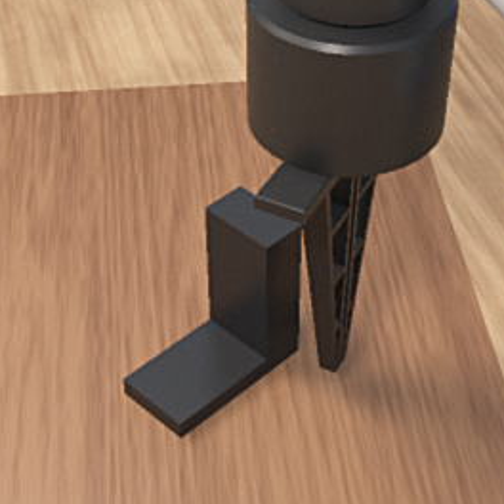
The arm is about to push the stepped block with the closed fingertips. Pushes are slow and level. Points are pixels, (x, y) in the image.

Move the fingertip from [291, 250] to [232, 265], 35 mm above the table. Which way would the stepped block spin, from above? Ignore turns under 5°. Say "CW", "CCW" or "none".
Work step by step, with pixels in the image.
In the image, it goes mostly left.
The center of mass is at [239, 304]. Projected to the push's height, it's at [239, 295].
The push's line passes above the center of mass.
Pushing left, above the center of mass, turns it counterclockwise.
Answer: CCW
